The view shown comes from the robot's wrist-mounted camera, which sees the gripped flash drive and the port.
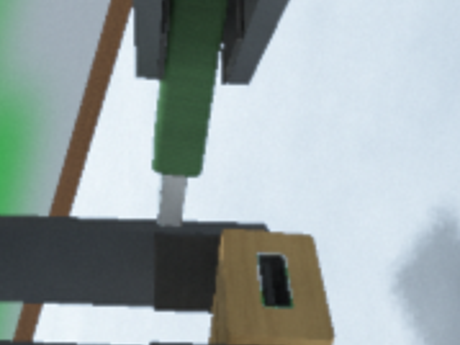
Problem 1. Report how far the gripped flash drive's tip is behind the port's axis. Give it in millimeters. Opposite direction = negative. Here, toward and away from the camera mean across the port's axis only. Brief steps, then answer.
Tip at (169, 207), port at (274, 280)
Gap along the axis ≈ 3.2 mm
Pushed straight in, it lands at (168, 220)
Its miss has a component of 42.8 px away from the viewer
Scale that way ≈ 3.8 px/mm
Offset = 42.8 / 3.8 = 11.3 mm
Answer: +11.3
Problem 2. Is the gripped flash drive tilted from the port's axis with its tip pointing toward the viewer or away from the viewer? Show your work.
If it were straight, the gripped flash drive would be seen about 50° from end-on
It's seen about 55° from end-on
Its back end leans 55 - 50 = 5° away from the viewer, so its tip points toward the viewer
Answer: Toward
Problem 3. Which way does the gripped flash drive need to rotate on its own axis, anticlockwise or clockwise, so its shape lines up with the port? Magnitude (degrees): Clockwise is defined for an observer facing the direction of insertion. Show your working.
Across its tip, its midline runs from (157, 205) to (181, 208)
Matched to the port, that would run from (157, 205) to (181, 208)
So it's rolled about 0°
Answer: 0°
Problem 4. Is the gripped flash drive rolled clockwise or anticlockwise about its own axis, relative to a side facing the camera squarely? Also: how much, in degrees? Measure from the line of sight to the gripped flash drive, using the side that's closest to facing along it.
Anticlockwise, 4°
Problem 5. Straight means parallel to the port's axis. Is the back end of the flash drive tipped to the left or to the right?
right
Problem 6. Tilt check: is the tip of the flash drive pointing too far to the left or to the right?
left
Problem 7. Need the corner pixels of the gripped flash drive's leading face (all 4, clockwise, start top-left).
(158, 188), (181, 190), (181, 227), (156, 225)
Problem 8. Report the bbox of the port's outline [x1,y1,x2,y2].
[257, 254, 292, 308]
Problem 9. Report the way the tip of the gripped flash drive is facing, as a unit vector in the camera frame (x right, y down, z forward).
[-0.10, 0.91, 0.41]
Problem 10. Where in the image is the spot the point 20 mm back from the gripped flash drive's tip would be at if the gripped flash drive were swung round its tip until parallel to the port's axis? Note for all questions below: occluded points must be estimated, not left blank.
(176, 119)
